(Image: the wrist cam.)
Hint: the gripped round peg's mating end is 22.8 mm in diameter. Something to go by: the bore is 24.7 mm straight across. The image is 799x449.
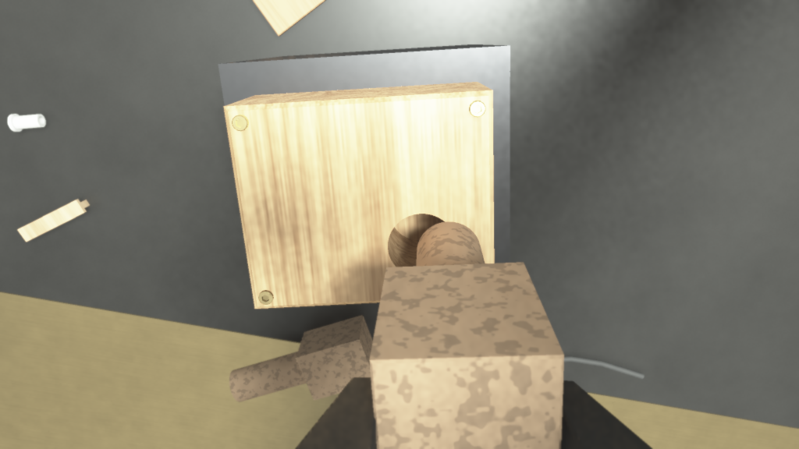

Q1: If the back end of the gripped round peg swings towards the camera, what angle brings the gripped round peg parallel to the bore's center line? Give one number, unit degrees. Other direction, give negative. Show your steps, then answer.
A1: If it were straight, the gripped round peg would be seen about 21° from end-on
It's seen about 21° from end-on
Its back end leans 21 - 21 = 0°
Answer: 0
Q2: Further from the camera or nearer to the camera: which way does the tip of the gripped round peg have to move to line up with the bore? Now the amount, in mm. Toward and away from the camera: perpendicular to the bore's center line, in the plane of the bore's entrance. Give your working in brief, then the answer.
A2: Tip at [448, 252], bore at [421, 246]
Gap along the axis ≈ 2.1 mm
Pushed straight in, it lands at [448, 249]
Its miss has a component of 7.3 px further from the camera
Scale that way ≈ 2.6 px/mm
Offset = 7.3 / 2.6 = 2.8 mm
Answer: 2.8 mm nearer
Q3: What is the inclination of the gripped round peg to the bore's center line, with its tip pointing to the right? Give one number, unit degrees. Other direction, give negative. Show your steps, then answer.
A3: Tip at [448, 252]
50 mm back along its center line: [455, 317]
If it were straight, that would be at [462, 317]
The difference has a component of 6.8 px to the left
At about 3.69 px/mm, that's 6.8 / 3.69 = 1.8 mm
Its back end leans asin(1.8 / 50) = 2° that way, so its tip points to the right
Answer: 2
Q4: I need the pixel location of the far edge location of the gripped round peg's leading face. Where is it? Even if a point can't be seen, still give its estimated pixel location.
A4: [452, 281]
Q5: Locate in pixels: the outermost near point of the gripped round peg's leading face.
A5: [444, 221]
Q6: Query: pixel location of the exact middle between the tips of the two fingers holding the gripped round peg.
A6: [461, 390]
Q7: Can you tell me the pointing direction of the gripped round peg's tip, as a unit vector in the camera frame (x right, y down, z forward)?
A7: [0.05, -0.31, 0.95]
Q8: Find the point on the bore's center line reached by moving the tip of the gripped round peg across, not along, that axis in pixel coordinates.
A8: [422, 248]
